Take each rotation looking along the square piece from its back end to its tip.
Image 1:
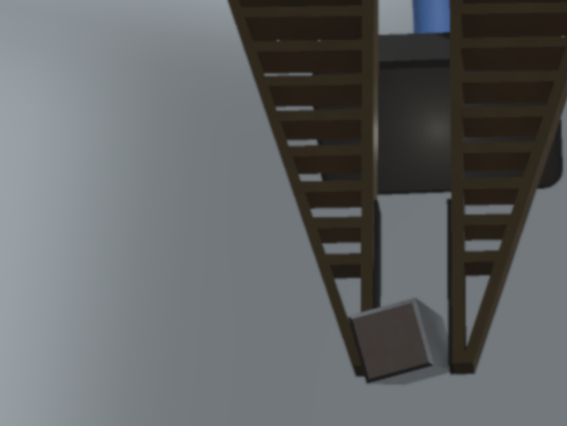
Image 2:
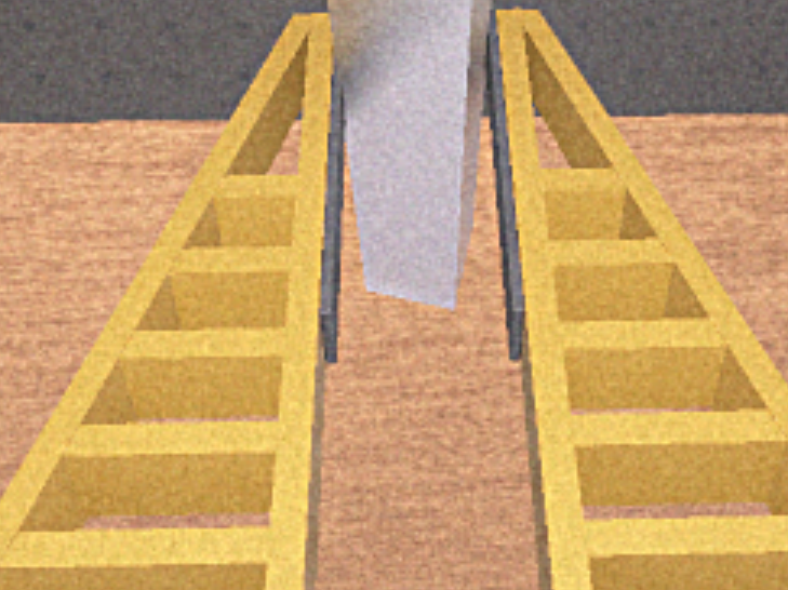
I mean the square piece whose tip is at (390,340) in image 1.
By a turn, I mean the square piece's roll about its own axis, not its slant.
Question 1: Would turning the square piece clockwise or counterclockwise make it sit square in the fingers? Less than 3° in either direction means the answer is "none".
counterclockwise
